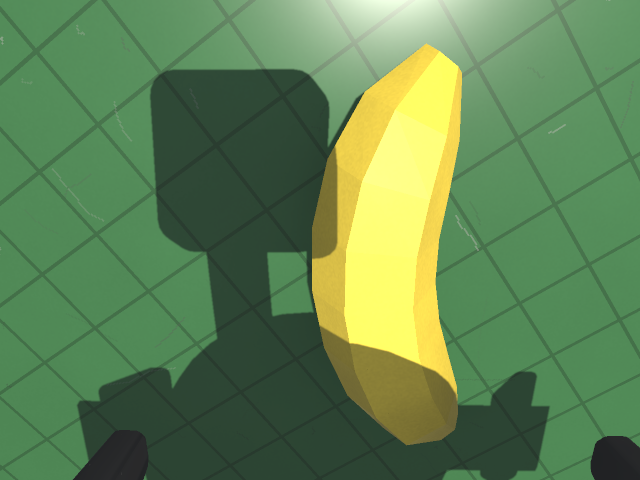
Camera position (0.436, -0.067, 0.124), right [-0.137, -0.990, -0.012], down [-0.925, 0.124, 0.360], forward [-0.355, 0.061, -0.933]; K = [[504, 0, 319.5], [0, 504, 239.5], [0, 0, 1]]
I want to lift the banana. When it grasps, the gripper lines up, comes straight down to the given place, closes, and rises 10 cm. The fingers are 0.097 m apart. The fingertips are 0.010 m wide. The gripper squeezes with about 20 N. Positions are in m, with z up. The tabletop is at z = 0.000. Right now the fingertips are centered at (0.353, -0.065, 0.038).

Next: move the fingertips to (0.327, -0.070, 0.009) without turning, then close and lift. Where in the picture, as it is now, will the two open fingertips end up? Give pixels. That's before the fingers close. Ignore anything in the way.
(218, 442) and (555, 446)

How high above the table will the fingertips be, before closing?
0.009 m

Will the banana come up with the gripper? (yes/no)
no

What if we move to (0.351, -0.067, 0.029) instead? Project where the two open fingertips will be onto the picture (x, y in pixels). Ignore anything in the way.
(169, 425) and (583, 430)
